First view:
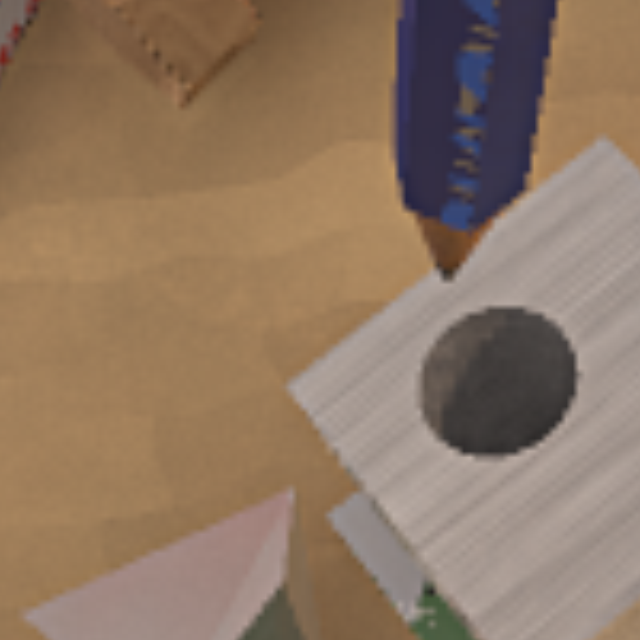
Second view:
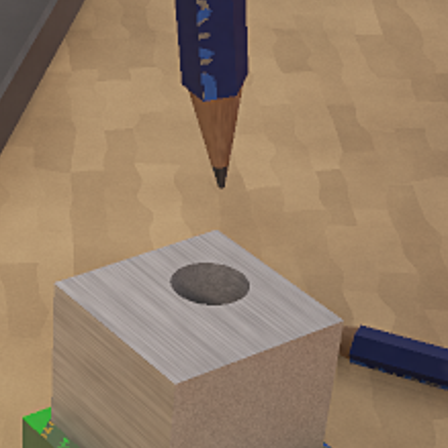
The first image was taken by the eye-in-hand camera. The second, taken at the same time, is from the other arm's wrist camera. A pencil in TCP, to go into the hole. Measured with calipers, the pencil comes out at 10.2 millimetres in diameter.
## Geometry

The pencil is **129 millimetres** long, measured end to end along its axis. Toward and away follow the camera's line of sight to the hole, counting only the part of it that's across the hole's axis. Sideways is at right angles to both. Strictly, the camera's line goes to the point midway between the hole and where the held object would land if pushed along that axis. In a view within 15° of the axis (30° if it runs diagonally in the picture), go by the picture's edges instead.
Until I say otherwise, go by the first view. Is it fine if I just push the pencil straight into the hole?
Not yet. Swing the pencil's tail end 11° left and 15° farther from the camera, pivoting on its leading end. Then slide it straight in.
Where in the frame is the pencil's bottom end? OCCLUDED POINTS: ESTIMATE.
(447, 274)
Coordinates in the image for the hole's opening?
(497, 381)
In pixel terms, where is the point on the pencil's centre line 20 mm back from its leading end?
(457, 179)
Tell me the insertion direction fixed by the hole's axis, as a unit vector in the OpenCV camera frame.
[0.27, 0.54, 0.80]
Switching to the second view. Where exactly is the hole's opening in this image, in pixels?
(209, 283)
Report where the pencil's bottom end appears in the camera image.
(221, 186)
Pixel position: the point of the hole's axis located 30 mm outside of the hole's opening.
(225, 120)
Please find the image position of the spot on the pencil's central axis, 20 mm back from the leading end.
(215, 91)
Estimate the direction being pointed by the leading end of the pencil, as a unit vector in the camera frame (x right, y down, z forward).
[0.11, 0.51, 0.85]
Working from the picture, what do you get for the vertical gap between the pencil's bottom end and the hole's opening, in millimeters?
18.8
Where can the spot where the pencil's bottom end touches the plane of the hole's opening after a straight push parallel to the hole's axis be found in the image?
(211, 285)
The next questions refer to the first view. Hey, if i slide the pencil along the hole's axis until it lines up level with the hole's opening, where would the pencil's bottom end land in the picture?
(505, 377)
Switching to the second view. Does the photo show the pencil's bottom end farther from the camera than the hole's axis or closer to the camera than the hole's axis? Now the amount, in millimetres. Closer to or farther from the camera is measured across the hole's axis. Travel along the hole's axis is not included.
0.7 mm closer
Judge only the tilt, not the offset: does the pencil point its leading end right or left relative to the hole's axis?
Right
